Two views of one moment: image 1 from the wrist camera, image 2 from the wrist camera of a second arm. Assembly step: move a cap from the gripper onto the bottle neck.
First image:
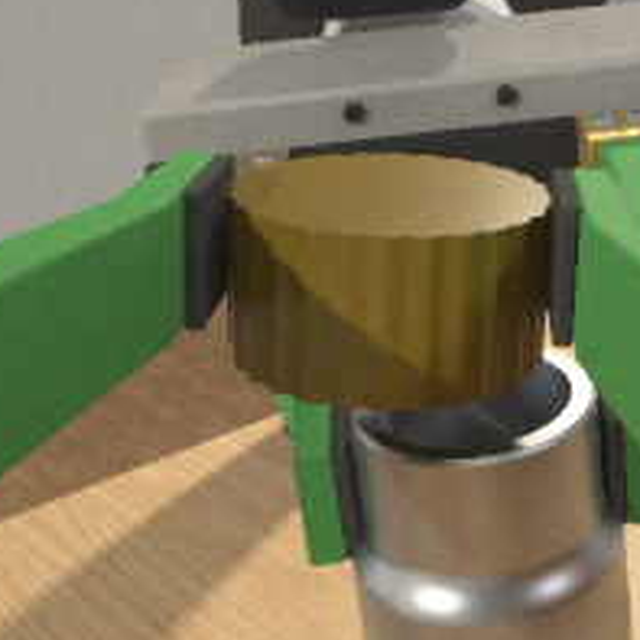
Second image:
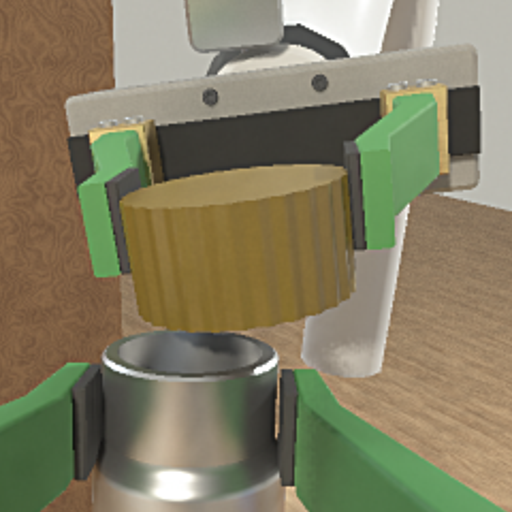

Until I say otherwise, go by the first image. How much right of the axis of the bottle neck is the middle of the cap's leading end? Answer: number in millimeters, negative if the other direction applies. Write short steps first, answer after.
Leading end at (386, 343), bottle neck at (472, 395)
Gap along the axis ≈ 10.3 mm
Pushed straight on, it lands at (396, 414)
Its miss has a component of 77.6 px left
Scale that way ≈ 7.48 px/mm
Offset = 77.6 / 7.48 = 10.4 mm
Answer: -10.4
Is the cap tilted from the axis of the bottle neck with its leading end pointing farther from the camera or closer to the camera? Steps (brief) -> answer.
If it were straight, the cap would be seen about 64° from end-on
It's seen about 68° from end-on
Its back end leans 68 - 64 = 4° farther from the camera, so its leading end points closer to the camera
Answer: Closer
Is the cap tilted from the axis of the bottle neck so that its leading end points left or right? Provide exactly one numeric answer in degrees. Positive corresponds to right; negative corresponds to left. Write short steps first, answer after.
Leading end at (386, 343)
20 mm back along its center line: (391, 196)
If it were straight, that would be at (368, 200)
The difference has a component of 23.5 px right
At about 7.94 px/mm, that's 23.5 / 7.94 = 3.0 mm
Its back end leans asin(3.0 / 20) = 9° that way, so its leading end points left
Answer: -9
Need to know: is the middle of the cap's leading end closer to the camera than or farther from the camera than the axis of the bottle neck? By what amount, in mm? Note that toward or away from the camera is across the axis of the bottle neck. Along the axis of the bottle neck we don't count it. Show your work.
The first image: leading end at (386, 343), bottle neck at (472, 395)
The second image: leading end at (246, 295), bottle neck at (190, 350)
Let g be the gap along the axis, d the offset away from the first image's camera, and s the offset to the right in the first image
s ≈ -10.4 mm
In the first image it looks 7.8 mm out along the axis: 0.88 g + 0.47 d + 0.02 s = 7.8
In the second image it looks 10.4 mm out along the axis: 0.96 g - 0.28 d + 0.01 s = 10.4
Solving: g = 10.3 mm, d = -2.2 mm
Answer: 2.2 mm closer
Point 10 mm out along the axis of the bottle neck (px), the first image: (464, 328)
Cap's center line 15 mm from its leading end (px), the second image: (236, 216)
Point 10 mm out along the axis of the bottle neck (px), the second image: (190, 299)
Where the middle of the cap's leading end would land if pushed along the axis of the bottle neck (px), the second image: (245, 348)
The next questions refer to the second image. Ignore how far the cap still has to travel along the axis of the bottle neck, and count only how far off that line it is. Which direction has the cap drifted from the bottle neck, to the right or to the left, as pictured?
It has drifted to the right.
